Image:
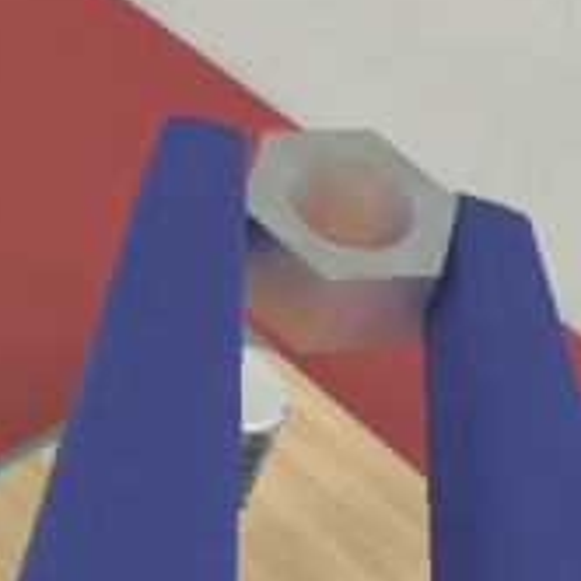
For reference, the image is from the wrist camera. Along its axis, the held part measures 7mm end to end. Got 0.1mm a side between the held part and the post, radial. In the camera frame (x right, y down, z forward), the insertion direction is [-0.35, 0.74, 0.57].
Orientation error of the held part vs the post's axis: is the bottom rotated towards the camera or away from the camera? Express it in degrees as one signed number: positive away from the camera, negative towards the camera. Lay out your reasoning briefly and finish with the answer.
If it were straight, the held part would be seen about 51° from end-on
It's seen about 48° from end-on
Its back end leans 51 - 48 = 3° towards the camera, so its bottom points away from the camera
Answer: 3
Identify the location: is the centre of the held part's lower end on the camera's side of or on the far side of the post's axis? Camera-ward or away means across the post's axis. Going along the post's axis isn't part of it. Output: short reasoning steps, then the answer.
Bottom at [321, 278], post at [234, 385]
Gap along the axis ≈ 12.0 mm
Pushed straight on, it lands at [264, 408]
Its miss has a component of 9.7 px towards the camera
Scale that way ≈ 10.2 px/mm
Offset = 9.7 / 10.2 = 1.0 mm
Answer: camera's side
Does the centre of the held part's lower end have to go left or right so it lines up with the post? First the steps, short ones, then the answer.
Bottom at [321, 278], post at [234, 385]
Gap along the axis ≈ 12.0 mm
Pushed straight on, it lands at [264, 408]
Its miss has a component of 36.2 px right
Scale that way ≈ 15.18 px/mm
Offset = 36.2 / 15.18 = 2.4 mm
Answer: left
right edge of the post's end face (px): [288, 407]
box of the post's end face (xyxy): [178, 344, 290, 428]
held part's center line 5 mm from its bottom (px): [343, 222]
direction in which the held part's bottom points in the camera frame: [-0.32, 0.72, 0.62]
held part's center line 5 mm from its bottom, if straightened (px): [346, 220]
